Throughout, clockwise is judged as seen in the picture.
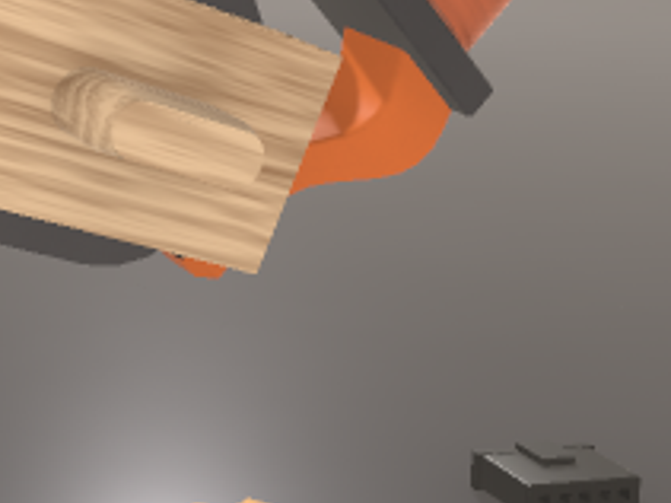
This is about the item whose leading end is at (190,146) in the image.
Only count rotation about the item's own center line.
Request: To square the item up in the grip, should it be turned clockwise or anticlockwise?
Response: Clockwise
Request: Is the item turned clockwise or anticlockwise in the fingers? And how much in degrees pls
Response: 25° anticlockwise
